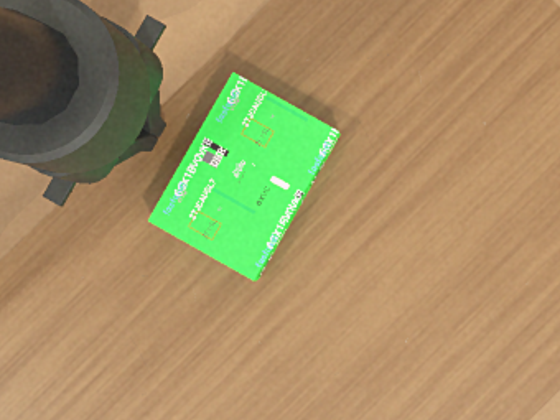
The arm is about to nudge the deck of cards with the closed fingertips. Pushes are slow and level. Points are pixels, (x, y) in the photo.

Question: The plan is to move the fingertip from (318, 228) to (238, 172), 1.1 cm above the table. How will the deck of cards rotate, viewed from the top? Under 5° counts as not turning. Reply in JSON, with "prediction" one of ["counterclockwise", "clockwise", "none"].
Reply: {"prediction": "none"}

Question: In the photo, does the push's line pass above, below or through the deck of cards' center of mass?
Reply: Through it

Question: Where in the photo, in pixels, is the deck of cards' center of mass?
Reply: (245, 177)

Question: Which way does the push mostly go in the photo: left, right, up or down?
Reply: left
